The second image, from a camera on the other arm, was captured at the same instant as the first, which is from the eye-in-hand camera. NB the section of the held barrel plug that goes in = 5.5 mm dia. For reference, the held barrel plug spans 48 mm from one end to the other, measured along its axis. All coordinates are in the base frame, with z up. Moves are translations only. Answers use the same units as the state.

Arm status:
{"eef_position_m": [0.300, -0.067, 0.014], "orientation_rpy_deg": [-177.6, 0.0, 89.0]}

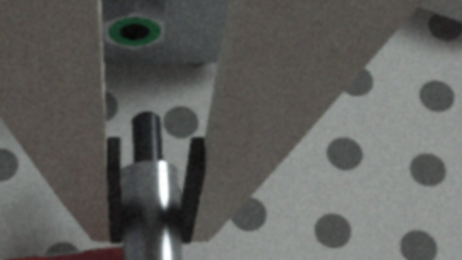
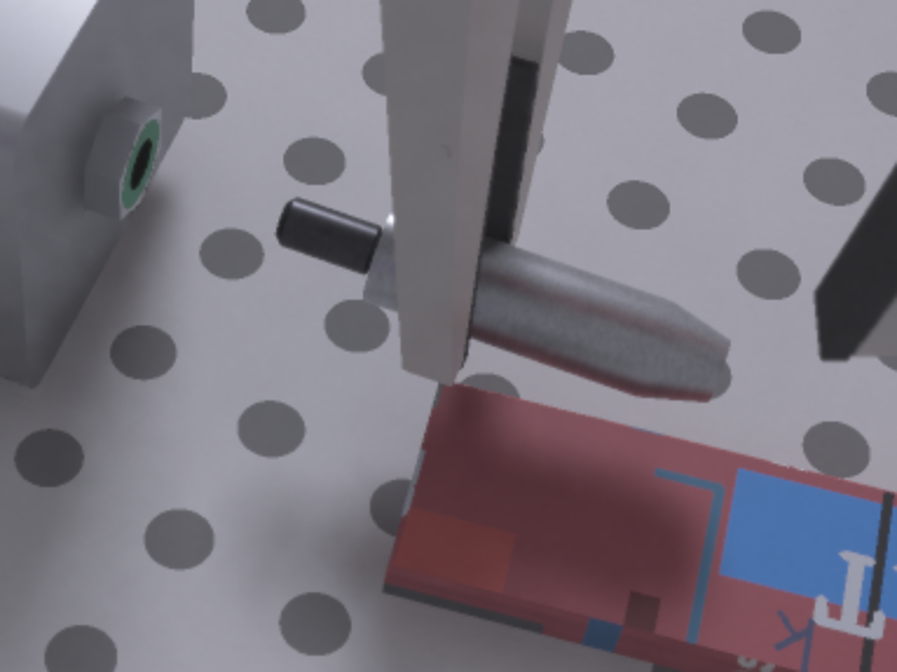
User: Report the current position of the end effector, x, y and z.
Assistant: [0.300, -0.067, 0.014]
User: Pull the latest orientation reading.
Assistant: [-177.6, 0.0, 89.0]
